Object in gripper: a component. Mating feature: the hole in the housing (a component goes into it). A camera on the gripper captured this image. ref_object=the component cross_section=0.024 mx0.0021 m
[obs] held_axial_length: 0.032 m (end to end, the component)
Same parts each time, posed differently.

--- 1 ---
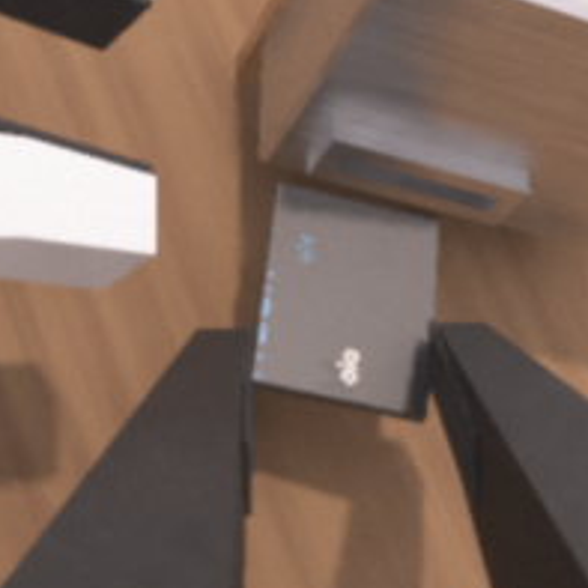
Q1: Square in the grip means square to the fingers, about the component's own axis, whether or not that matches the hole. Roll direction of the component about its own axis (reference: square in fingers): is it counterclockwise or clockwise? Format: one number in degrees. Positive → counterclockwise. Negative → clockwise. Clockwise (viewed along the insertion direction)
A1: -15
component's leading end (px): (357, 205)
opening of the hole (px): (418, 184)

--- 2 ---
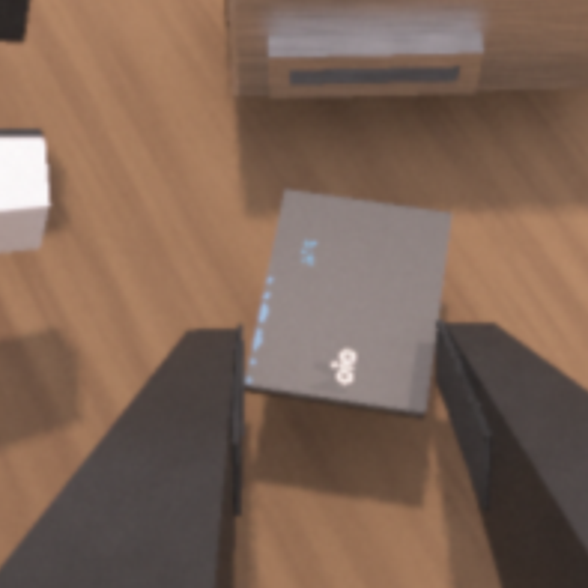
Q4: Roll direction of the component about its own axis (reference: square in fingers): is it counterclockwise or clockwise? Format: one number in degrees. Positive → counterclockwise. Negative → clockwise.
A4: 0
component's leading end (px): (367, 204)
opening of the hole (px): (374, 75)

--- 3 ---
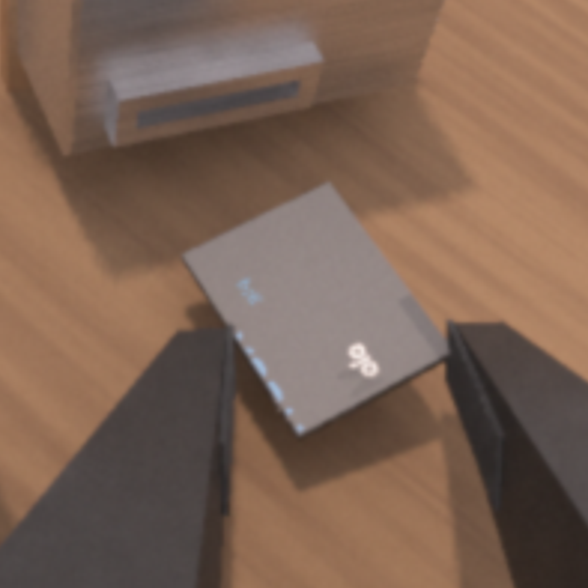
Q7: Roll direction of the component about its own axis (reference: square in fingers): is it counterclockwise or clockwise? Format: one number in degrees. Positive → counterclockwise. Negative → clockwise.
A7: 0
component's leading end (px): (256, 220)
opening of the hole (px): (220, 103)

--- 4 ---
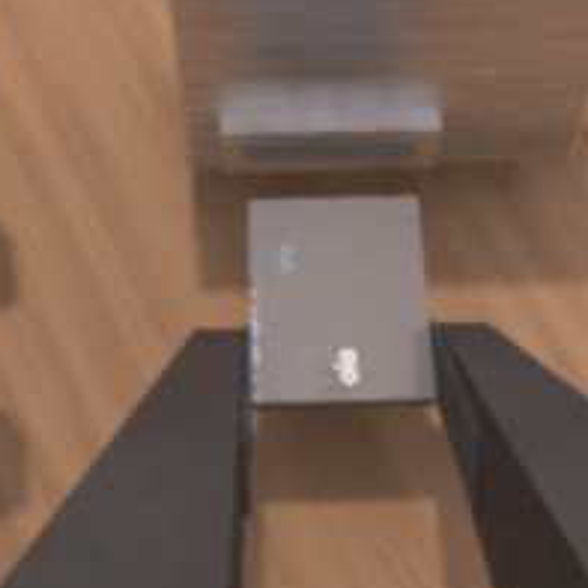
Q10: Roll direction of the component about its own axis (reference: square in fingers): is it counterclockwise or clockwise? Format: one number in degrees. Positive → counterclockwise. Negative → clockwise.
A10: 0
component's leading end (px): (332, 201)
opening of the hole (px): (330, 151)

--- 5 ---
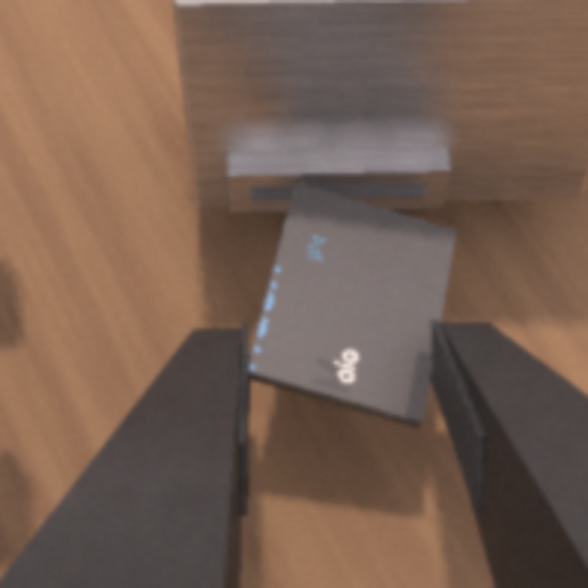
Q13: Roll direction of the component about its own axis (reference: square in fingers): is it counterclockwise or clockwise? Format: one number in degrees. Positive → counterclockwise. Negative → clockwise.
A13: -12
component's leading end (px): (375, 209)
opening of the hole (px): (338, 191)

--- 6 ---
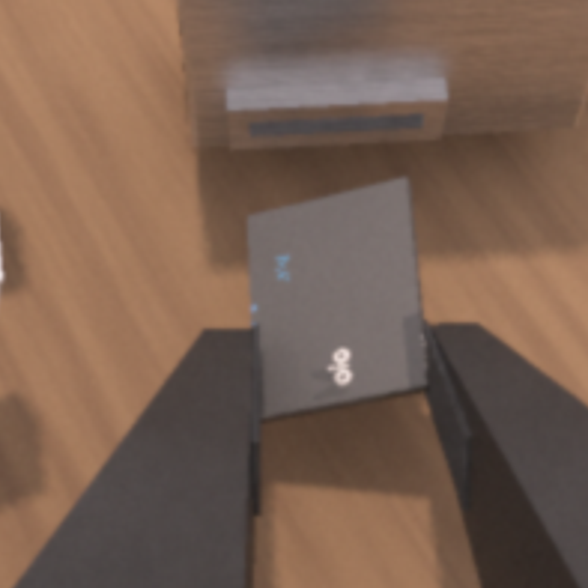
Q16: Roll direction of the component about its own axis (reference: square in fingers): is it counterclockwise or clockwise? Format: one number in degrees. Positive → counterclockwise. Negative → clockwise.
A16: 22
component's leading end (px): (327, 199)
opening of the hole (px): (336, 125)
